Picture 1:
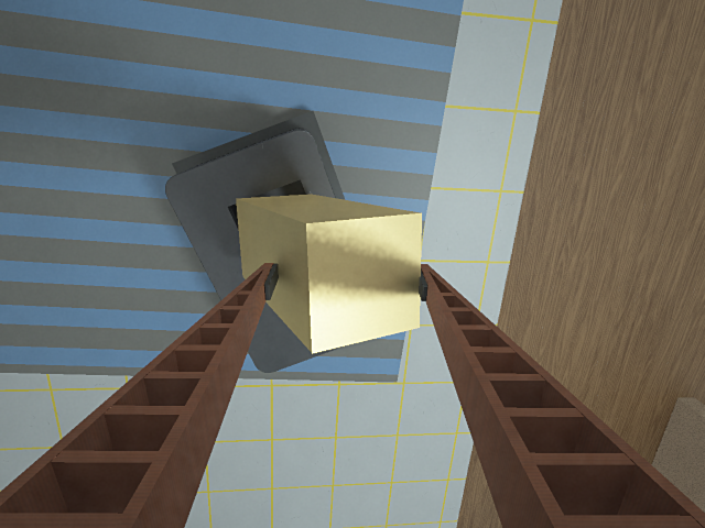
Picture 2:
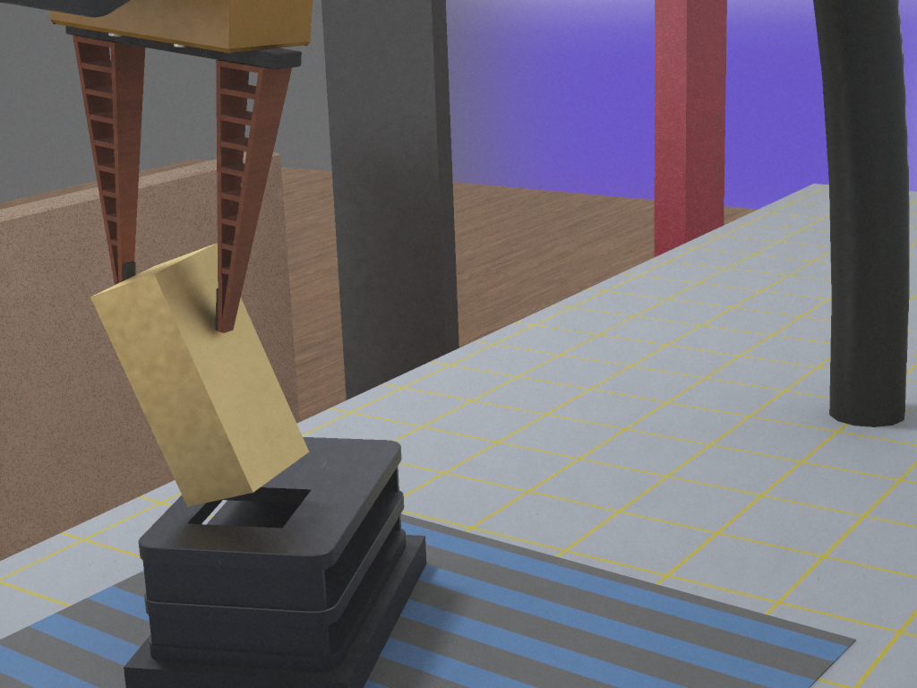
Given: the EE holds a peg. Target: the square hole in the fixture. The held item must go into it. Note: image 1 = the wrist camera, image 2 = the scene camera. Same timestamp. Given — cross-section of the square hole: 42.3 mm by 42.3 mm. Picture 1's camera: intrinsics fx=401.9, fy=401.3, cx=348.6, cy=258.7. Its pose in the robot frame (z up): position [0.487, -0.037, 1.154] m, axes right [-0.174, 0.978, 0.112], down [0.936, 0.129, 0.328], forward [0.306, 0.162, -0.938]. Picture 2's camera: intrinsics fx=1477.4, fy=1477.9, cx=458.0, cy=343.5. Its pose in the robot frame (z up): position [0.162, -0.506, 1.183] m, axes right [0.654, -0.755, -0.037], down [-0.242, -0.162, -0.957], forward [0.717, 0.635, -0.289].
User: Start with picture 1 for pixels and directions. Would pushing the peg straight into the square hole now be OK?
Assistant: Not yet. Tilt the peg's back end 18° to the left and 11° further from the camera, pivoting on its tip. Roll it 20° anticlockwise, as seen from its back end. Then slide it straight in.
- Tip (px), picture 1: (277, 234)
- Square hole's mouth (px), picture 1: (279, 228)
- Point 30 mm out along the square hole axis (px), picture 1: (275, 244)
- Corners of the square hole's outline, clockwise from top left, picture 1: (227, 206), (300, 179), (327, 248), (259, 274)
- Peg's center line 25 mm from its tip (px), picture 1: (293, 242)
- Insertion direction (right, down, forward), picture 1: [-0.11, -0.33, 0.94]
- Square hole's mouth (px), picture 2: (250, 506)
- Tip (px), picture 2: (248, 479)
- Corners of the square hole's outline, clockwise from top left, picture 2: (221, 485), (311, 489), (282, 528), (187, 523)
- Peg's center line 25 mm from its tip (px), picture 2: (225, 427)
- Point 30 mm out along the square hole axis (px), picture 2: (245, 441)
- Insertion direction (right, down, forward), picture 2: [0.04, 0.96, 0.29]
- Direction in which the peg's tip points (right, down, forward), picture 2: [0.38, 0.91, 0.18]
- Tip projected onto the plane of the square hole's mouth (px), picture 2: (250, 506)
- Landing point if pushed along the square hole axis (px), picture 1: (279, 228)
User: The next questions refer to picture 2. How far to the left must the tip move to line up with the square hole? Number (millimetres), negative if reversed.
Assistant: 0.0
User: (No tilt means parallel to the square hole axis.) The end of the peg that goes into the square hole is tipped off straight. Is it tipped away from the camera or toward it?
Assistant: toward
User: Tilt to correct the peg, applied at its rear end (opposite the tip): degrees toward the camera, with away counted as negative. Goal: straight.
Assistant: 9°
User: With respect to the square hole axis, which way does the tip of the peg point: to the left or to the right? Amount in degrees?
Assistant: 19° right
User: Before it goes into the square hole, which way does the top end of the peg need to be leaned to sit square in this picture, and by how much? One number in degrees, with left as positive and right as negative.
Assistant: -19°
